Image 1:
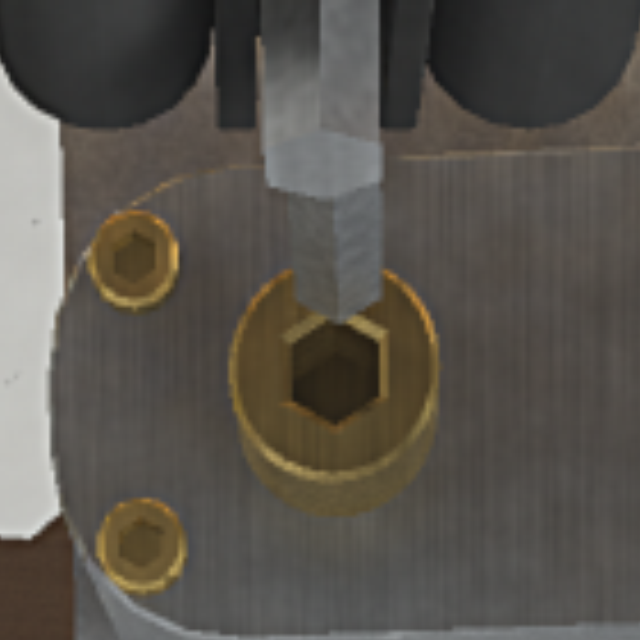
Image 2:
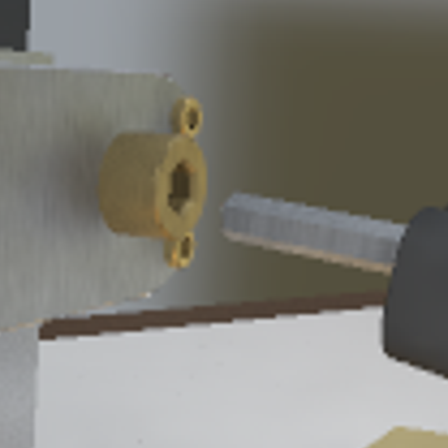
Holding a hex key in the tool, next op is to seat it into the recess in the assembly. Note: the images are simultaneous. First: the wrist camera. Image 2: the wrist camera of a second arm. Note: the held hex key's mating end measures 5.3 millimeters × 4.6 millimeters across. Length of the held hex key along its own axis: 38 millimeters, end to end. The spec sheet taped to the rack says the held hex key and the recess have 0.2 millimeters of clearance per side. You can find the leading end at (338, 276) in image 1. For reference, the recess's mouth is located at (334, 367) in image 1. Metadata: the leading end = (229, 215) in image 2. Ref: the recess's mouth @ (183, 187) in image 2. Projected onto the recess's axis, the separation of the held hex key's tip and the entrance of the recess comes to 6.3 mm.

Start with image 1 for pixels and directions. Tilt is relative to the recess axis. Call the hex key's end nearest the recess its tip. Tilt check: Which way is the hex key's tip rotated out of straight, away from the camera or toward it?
The tip is rotated 5° toward the camera.
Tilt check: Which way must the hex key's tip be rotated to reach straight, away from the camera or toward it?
The tip must be rotated 5° away from the camera.
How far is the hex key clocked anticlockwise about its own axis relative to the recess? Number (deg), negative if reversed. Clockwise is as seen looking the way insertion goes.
0
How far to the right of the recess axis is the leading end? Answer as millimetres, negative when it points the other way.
1
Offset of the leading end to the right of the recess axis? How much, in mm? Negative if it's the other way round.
1
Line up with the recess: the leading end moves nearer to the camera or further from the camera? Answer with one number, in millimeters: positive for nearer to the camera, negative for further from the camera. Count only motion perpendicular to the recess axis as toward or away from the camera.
2
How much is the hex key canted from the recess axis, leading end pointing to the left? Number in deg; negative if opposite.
0
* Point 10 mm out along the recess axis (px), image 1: (329, 300)
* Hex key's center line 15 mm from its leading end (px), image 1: (331, 123)
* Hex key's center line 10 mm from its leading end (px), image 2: (311, 232)
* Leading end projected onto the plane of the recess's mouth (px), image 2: (179, 210)
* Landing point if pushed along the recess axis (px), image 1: (341, 320)
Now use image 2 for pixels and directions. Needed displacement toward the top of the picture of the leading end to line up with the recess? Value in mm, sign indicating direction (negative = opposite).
3
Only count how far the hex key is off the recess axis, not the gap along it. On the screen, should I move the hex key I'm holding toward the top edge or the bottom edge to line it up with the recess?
top
